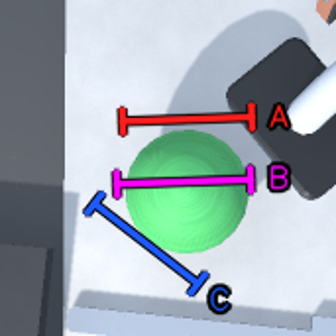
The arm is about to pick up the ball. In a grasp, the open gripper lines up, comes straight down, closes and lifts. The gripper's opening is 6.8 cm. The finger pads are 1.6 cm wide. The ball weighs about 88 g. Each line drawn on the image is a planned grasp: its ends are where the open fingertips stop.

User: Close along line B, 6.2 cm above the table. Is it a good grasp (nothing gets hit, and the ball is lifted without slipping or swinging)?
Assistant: No
